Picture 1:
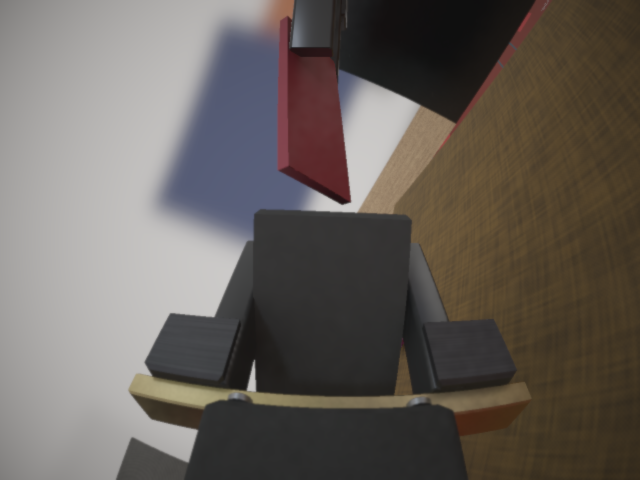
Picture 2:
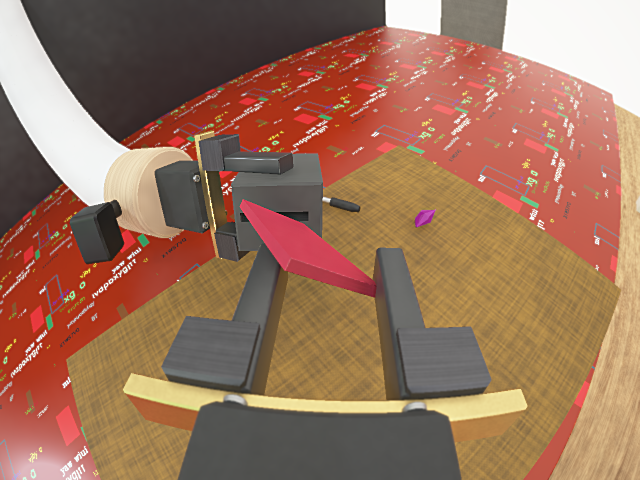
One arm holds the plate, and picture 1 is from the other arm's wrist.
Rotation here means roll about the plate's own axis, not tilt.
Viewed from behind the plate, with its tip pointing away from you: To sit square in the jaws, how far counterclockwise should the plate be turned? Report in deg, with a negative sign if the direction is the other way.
+27
